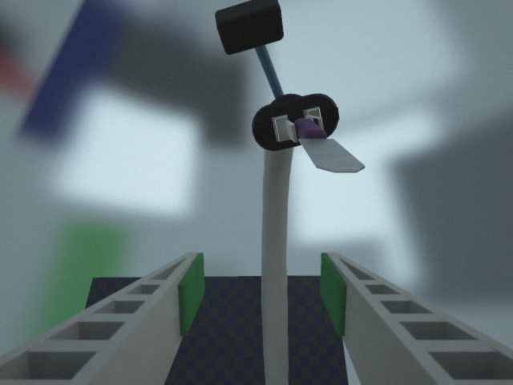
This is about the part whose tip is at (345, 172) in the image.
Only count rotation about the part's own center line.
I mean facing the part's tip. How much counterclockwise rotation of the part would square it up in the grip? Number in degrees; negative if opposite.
14
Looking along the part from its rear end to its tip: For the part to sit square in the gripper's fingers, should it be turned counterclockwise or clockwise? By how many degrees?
clockwise, 14°
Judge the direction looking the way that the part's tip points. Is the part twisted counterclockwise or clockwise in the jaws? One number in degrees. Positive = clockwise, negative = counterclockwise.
-14
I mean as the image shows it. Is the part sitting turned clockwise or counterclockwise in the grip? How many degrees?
clockwise, 14°
